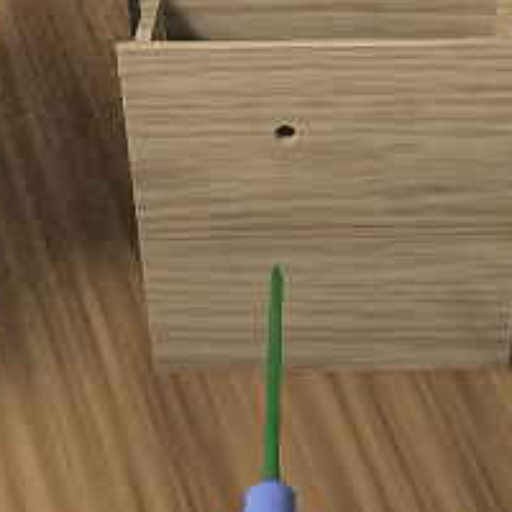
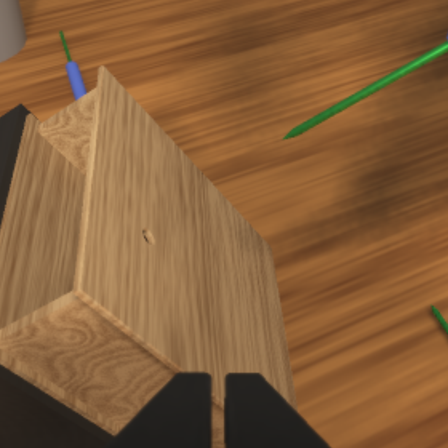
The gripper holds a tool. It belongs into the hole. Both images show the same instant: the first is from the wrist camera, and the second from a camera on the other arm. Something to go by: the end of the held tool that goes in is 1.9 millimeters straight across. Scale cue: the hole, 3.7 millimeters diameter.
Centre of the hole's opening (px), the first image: [285, 134]
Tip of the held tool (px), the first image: [276, 263]
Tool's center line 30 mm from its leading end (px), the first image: [272, 430]
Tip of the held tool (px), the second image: [282, 139]
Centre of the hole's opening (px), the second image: [148, 236]
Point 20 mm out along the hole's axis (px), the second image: [218, 198]
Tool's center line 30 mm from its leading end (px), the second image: [412, 66]
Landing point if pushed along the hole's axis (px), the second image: [132, 223]
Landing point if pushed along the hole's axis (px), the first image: [282, 109]

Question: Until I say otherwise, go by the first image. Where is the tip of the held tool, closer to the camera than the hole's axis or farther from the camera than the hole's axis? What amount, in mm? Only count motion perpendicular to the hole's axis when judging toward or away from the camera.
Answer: Closer, 6.1 mm

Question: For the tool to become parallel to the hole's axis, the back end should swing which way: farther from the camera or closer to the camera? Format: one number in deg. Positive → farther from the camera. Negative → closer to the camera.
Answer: 0
